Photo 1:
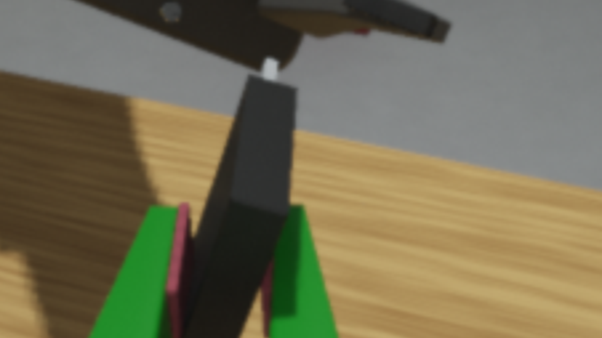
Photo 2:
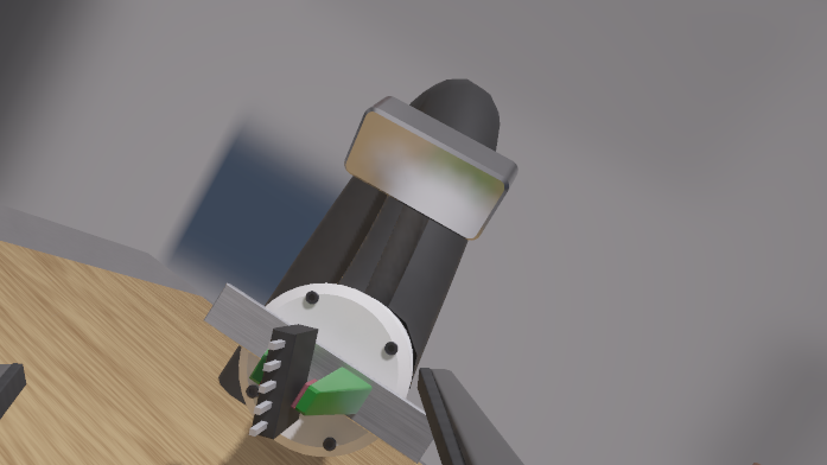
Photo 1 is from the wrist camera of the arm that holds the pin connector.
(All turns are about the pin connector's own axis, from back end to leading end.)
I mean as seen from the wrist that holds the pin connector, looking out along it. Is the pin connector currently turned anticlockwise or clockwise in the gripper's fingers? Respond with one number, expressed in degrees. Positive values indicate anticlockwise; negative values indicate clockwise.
-19
